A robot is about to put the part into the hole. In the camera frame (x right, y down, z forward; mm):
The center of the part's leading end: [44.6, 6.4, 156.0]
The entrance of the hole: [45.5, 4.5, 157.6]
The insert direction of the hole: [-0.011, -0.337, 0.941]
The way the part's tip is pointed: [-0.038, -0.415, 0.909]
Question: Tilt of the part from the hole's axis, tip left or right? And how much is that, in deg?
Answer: Left, 2°
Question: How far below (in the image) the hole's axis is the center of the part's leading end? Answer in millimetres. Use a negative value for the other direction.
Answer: 1.3
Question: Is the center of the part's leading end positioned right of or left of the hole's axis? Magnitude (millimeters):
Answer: Left, 1.0 mm
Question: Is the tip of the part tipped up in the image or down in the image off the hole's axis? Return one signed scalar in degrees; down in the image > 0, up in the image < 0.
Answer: -5
